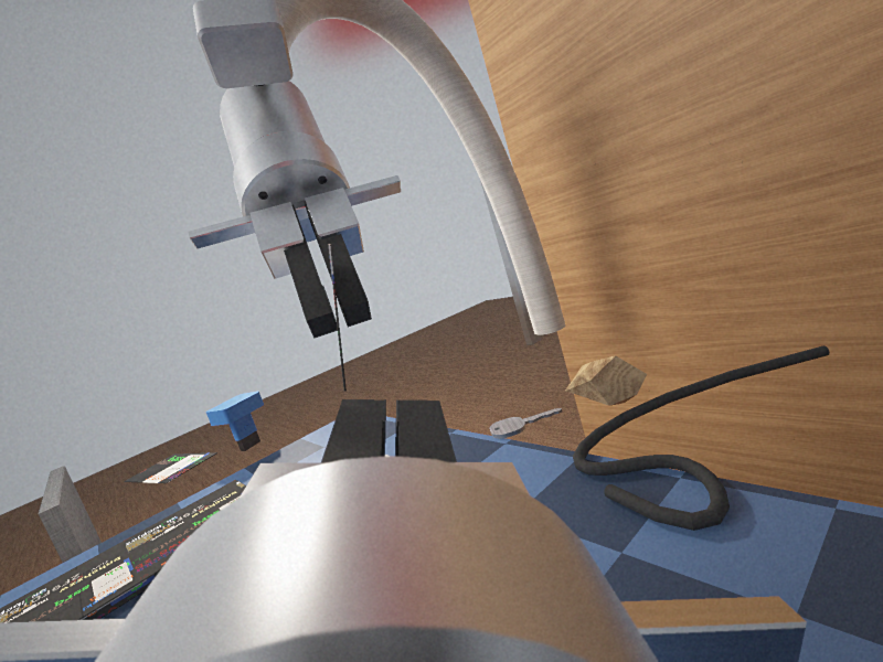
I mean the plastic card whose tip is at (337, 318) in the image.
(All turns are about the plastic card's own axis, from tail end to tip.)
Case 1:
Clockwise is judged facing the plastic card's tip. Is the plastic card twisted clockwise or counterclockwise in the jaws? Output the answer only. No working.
clockwise

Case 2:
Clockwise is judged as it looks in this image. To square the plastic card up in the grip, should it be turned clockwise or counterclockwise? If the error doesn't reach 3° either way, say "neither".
counterclockwise
